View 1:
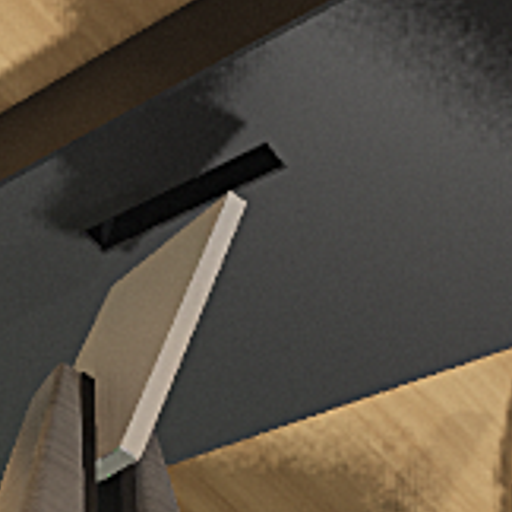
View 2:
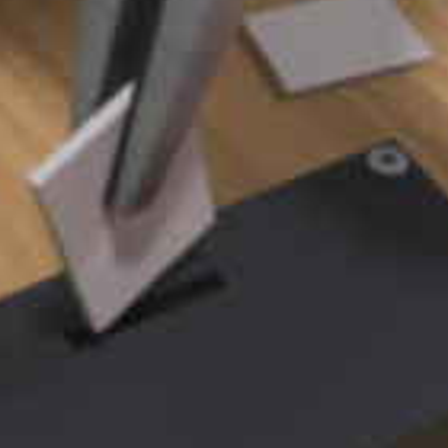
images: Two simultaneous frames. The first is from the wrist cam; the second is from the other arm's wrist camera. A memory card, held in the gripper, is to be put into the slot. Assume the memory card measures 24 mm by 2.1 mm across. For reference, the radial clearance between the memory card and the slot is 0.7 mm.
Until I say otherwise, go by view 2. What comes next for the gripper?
Tilt the memory card's back end 10° right and 5° away from the camera, pivoting on its leading end. Turn it 17° clockwise, as seen from its back end. Move the memory card 0.9 mm left. Then guide it straight in.
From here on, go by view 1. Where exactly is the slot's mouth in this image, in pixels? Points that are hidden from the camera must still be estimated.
[180, 201]
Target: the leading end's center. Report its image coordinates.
[175, 246]
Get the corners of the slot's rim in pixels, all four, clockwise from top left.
[85, 232], [265, 144], [283, 167], [103, 252]
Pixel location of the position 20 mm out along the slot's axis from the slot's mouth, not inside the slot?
[146, 327]
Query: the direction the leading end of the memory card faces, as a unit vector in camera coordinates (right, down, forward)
[0.36, -0.72, 0.59]
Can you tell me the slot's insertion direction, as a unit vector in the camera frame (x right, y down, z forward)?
[0.22, -0.67, 0.71]
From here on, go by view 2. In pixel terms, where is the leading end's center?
[152, 272]
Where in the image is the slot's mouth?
[147, 307]
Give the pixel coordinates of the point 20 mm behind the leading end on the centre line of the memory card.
[125, 181]
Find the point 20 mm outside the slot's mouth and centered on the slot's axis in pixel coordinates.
[145, 213]
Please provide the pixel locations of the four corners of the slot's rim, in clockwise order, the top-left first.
[63, 332], [215, 268], [227, 283], [74, 349]
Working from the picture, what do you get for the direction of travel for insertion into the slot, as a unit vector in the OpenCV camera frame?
[-0.03, 0.56, 0.83]
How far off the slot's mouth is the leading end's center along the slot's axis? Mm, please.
7.8 mm
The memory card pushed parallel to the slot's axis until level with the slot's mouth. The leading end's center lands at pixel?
[153, 306]
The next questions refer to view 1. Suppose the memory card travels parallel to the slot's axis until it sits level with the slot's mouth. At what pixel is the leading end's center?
[187, 199]
